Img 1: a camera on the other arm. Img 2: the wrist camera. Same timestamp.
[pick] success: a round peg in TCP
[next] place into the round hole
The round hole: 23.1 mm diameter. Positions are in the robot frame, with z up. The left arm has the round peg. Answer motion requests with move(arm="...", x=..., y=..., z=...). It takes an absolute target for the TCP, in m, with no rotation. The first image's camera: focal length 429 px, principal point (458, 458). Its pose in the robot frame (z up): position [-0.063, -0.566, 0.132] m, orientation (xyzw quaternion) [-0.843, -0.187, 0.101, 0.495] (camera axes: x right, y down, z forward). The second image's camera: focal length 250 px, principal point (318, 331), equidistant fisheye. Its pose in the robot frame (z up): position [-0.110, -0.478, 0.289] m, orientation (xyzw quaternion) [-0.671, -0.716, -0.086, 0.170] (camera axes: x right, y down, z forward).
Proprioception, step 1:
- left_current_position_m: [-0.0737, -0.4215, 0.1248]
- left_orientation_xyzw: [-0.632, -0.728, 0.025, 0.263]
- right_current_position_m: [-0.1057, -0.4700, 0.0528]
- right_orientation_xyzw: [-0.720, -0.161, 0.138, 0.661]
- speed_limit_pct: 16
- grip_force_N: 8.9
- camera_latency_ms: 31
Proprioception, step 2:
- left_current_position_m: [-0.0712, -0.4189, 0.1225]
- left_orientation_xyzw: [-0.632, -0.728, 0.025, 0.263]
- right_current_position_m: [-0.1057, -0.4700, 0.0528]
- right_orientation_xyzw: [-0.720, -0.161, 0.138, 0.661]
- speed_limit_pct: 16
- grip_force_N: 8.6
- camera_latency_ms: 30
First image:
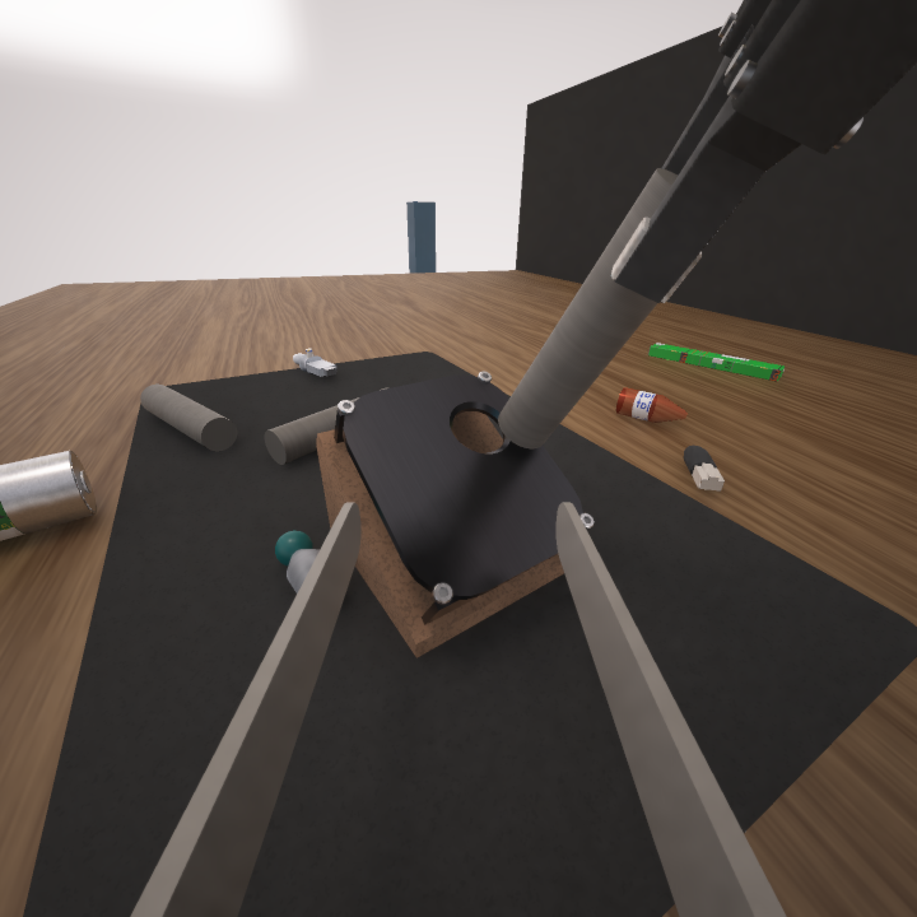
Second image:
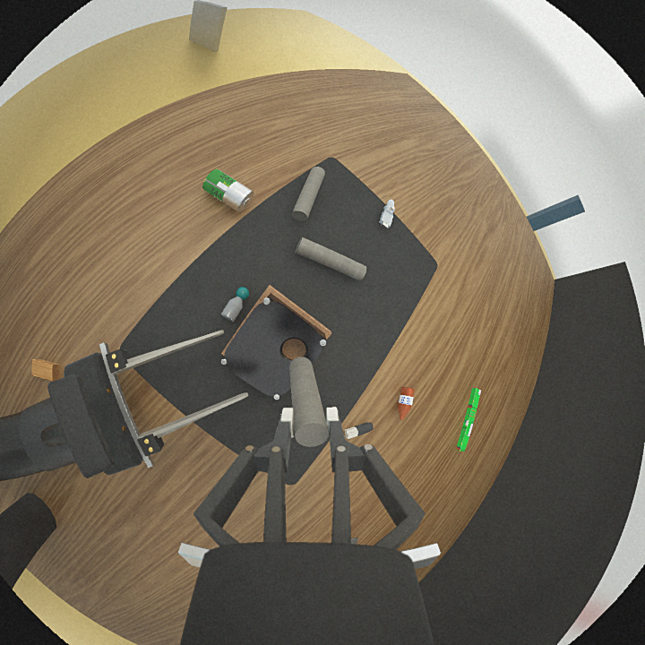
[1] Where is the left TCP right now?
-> [-0.0712, -0.4189, 0.1225]

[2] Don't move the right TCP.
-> move(arm="right", x=-0.1057, y=-0.4700, z=0.0528)

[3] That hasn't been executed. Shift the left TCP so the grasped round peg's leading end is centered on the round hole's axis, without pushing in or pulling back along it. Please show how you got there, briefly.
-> Now at [-0.0712, -0.4189, 0.1225]
Move by [-0.0137, -0.0089, 0.0041]
x: -0.0712 - 0.0137 = -0.0849
y: -0.4189 - 0.0089 = -0.4278
z: 0.1225 + 0.0041 = 0.1266
So: move(arm="left", x=-0.0849, y=-0.4278, z=0.1266)

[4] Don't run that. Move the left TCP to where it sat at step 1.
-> move(arm="left", x=-0.0737, y=-0.4215, z=0.1248)
